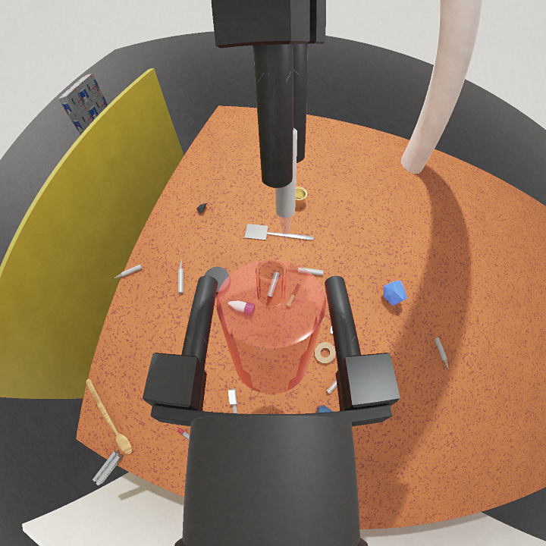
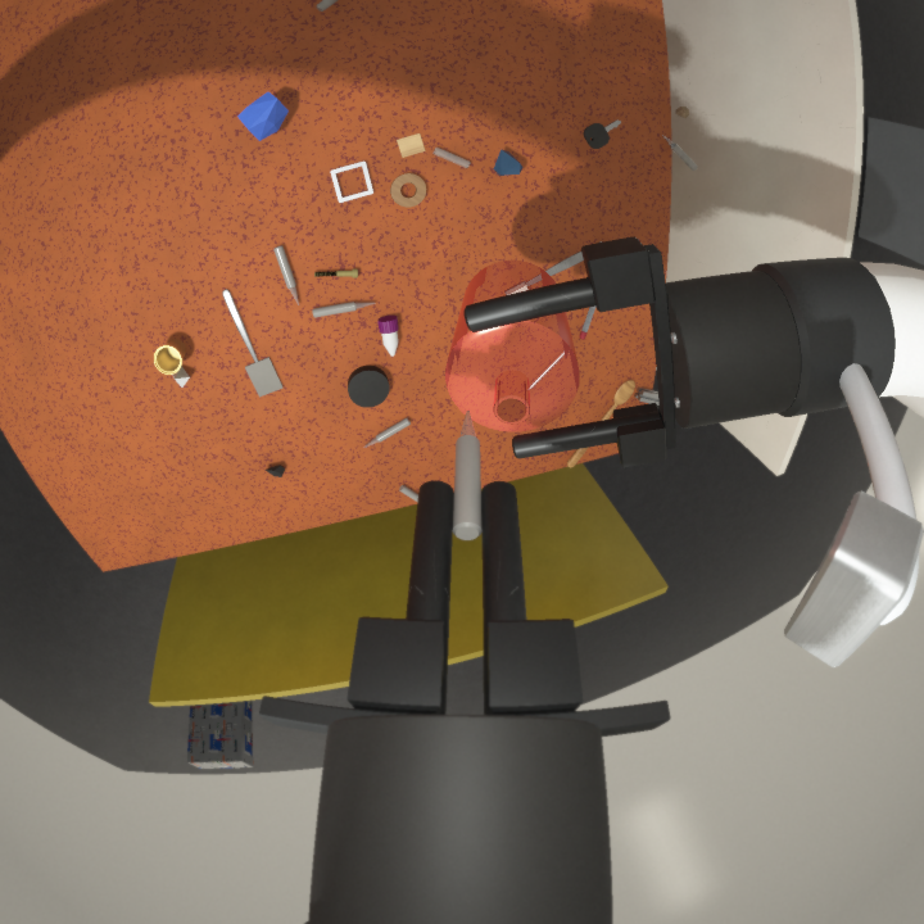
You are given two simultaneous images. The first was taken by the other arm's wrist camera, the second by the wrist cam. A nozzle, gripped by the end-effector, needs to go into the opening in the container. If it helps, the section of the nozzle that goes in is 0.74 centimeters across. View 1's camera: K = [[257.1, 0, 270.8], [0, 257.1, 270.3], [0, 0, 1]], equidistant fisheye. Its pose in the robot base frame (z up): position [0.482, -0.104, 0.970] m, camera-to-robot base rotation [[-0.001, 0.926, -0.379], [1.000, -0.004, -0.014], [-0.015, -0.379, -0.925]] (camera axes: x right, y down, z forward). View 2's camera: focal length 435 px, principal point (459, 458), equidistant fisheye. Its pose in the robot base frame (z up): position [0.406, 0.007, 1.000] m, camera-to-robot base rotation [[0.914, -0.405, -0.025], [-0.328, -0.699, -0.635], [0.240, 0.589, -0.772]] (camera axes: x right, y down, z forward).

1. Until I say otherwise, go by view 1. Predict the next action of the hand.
Swing the nozzle's back end 5 degrees away from the viewer, pivoting on its tip. Shift the nozzle 7.2 mm to the left and 17.5 mm toward the viewer. Then push it straight in.
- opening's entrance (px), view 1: (271, 269)
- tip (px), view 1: (285, 241)
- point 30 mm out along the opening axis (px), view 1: (270, 223)
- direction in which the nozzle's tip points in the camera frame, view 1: [0.03, 0.62, 0.78]
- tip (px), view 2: (468, 411)
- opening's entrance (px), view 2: (511, 410)
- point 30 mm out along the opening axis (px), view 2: (510, 457)
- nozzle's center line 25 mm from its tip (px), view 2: (467, 451)
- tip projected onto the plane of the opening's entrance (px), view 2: (469, 404)
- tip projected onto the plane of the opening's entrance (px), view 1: (284, 247)

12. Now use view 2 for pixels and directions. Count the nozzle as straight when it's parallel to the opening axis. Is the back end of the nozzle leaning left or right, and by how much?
Right, 5°
